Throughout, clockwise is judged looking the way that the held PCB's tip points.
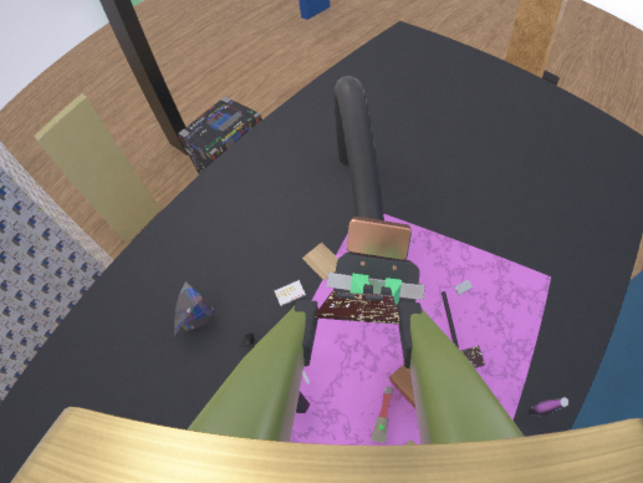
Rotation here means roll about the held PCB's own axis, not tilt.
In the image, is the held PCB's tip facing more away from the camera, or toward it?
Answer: Away
